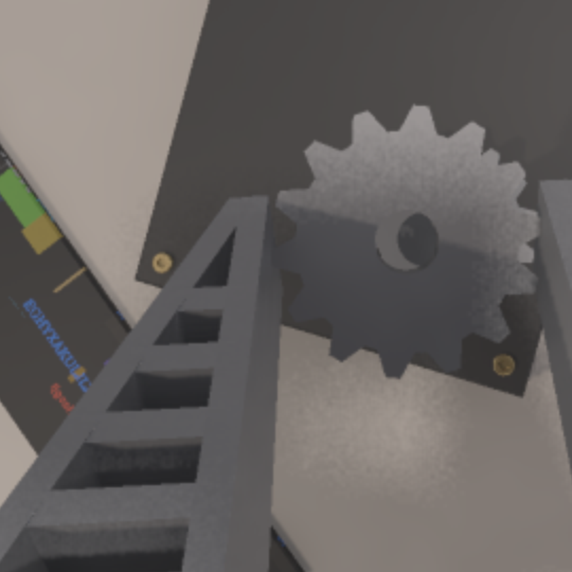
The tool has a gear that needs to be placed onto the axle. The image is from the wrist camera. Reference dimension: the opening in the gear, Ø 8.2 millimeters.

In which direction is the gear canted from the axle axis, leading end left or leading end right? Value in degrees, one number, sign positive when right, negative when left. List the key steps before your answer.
Leading end at (405, 239)
10 mm back along its center line: (407, 242)
If it were straight, that would be at (396, 242)
The difference has a component of 10.9 px right
At about 8.02 px/mm, that's 10.9 / 8.02 = 1.4 mm
Its rear end leans asin(1.4 / 10) = 8° that way, so its leading end points left
Answer: -8
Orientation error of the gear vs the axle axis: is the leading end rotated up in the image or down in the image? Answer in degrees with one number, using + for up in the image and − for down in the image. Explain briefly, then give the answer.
Leading end at (405, 239)
10 mm back along its center line: (407, 242)
If it were straight, that would be at (396, 242)
The difference has a component of 0.0 px up in the image
At about 8.08 px/mm, that's 0.0 / 8.08 = 0.0 mm
Its rear end leans asin(0.0 / 10) = 0° that way
Answer: 0
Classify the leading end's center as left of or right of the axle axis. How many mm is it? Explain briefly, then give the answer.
Leading end at (405, 239), axle at (424, 239)
Gap along the axis ≈ 8.9 mm
Pushed straight on, it lands at (412, 236)
Its miss has a component of 11.6 px left
Scale that way ≈ 6.95 px/mm
Offset = 11.6 / 6.95 = 1.7 mm
Answer: left, 1.7 mm
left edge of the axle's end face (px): (397, 239)
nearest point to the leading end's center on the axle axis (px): (418, 242)
